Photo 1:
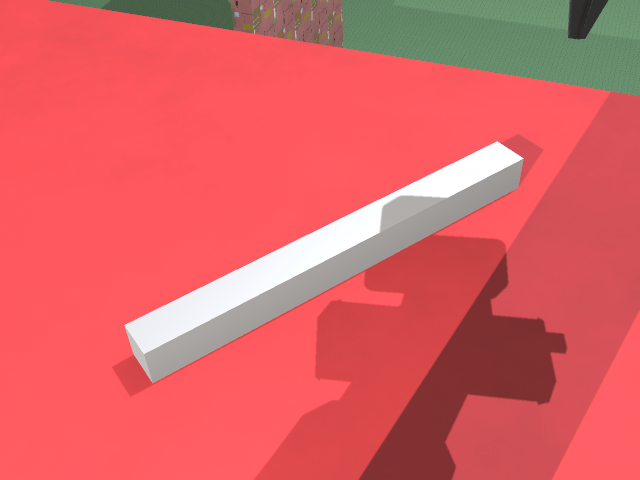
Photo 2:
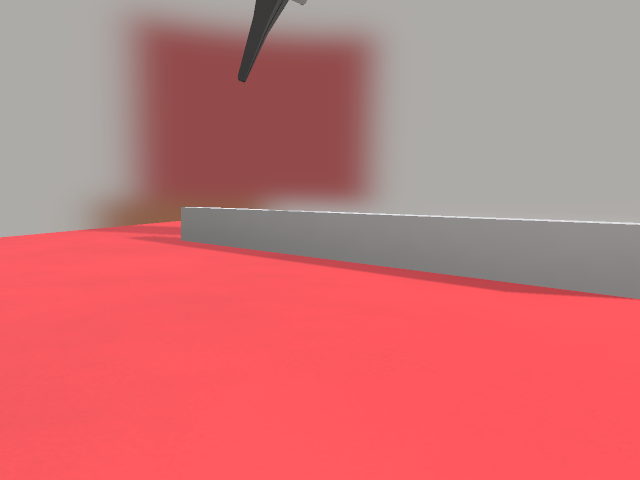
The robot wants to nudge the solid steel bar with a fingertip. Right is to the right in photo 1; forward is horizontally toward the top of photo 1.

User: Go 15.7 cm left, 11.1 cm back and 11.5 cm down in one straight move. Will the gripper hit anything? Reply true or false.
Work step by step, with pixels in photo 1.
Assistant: Path of the gripper's tip: (576, 35) to (291, 340)
Height above the table: 12.5 cm to 1.0 cm
Nothing is in the way.
Answer: false
